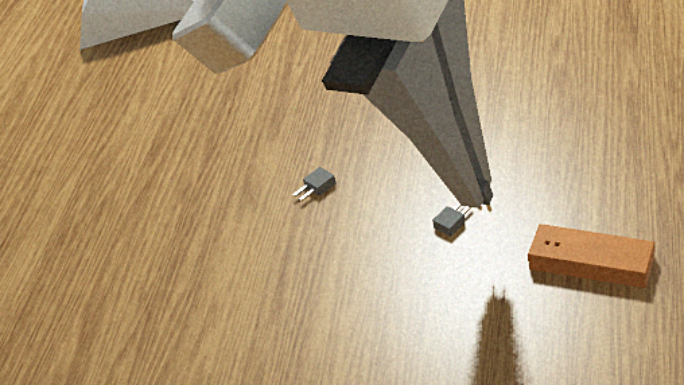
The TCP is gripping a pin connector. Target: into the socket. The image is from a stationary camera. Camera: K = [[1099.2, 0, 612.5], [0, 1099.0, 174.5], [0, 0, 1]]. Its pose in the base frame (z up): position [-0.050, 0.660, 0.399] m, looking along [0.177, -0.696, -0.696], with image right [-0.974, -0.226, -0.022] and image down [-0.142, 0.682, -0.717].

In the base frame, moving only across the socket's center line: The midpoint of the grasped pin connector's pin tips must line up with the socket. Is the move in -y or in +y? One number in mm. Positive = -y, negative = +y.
0.5
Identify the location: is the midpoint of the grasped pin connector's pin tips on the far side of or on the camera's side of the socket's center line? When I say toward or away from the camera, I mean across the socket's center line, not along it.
far side
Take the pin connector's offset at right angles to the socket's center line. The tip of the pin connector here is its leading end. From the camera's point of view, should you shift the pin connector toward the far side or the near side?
The near side
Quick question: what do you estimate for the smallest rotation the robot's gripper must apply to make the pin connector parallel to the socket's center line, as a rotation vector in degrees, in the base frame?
[10, -6, 0]
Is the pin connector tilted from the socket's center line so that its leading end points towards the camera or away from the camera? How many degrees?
Unclear from this view: somewhere between 1.0° away and 36.0° away. A closer look or another angle would help.
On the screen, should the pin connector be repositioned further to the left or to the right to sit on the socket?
It should be repositioned further to the right.
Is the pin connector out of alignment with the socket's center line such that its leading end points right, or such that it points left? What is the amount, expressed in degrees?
Hard to tell from this view: somewhere between 4.0° left and 25.0° right. I'd look again from closer, or from another side.
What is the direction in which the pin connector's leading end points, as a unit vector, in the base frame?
[-0.10, -0.17, -0.98]
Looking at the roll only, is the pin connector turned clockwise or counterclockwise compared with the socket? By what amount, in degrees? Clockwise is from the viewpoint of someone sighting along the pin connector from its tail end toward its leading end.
Unclear from this view: probably between 17.0° clockwise and 15.0° counterclockwise. I'd look again from closer, or from another side.
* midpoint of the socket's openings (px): [552, 243]
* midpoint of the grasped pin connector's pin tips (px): [485, 210]
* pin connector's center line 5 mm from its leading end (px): [483, 203]
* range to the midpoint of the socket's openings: 53.3 cm
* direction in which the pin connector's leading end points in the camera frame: [0.15, 0.60, 0.78]
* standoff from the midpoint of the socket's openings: 16.9 mm
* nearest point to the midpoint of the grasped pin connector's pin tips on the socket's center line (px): [550, 219]
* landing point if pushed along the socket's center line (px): [489, 234]
